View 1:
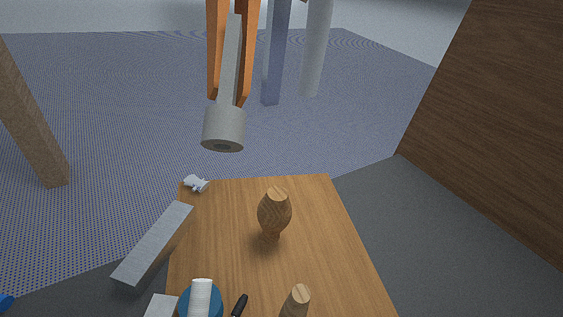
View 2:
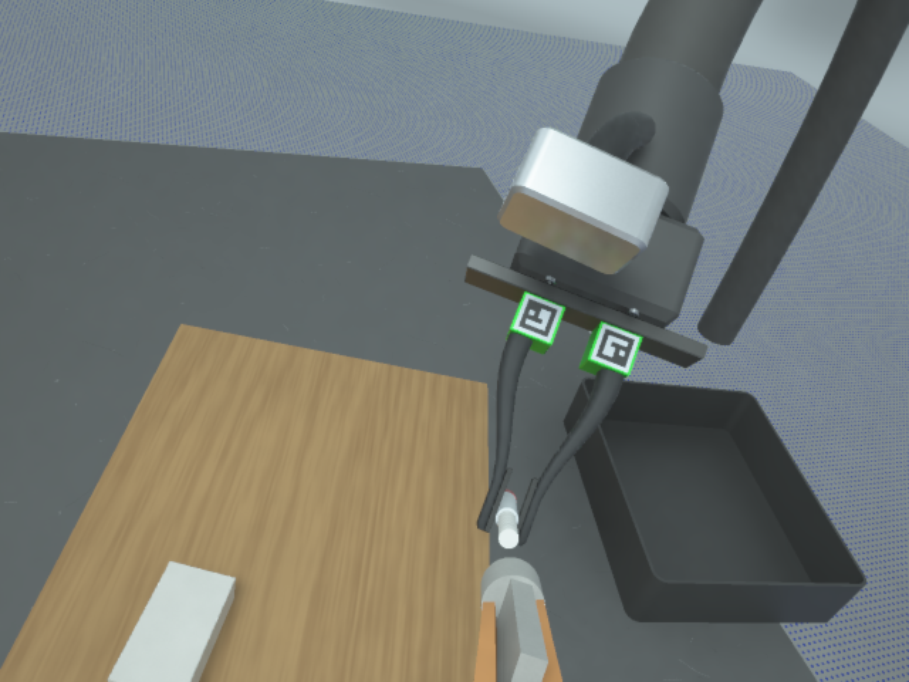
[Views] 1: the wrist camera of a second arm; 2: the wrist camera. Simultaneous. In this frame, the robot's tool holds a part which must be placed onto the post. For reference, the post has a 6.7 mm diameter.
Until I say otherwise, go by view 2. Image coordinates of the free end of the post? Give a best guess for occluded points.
(508, 538)
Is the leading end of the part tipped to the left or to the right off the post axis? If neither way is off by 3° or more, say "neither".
neither
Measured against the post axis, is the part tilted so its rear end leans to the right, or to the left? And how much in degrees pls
Right, 1°
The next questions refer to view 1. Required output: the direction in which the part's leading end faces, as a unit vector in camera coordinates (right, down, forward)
[-0.04, 0.96, -0.26]
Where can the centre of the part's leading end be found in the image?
(222, 146)
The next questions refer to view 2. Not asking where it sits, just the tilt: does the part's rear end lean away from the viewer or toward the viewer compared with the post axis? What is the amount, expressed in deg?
0°
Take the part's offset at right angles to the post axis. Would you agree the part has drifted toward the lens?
Yes
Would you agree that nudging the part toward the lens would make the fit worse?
Yes
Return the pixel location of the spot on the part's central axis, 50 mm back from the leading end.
(521, 674)
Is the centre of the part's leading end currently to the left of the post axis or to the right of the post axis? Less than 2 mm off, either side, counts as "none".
none
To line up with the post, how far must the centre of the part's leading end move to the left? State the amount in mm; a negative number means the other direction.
-0.6
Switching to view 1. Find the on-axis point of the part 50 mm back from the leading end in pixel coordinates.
(234, 37)
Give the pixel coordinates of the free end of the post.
(202, 280)
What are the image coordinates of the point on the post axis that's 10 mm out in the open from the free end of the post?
(206, 249)
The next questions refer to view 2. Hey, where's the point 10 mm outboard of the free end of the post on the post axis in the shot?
(509, 548)
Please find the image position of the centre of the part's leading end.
(510, 586)
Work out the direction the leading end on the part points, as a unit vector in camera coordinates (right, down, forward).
[0.03, -0.03, 1.00]
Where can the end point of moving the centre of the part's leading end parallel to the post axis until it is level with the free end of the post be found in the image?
(506, 535)
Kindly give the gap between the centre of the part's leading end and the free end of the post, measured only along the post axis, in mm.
47.4 mm
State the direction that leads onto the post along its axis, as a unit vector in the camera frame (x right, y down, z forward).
[0.05, -0.04, 1.00]
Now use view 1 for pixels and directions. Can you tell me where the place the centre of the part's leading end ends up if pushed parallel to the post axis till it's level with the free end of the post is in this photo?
(205, 280)
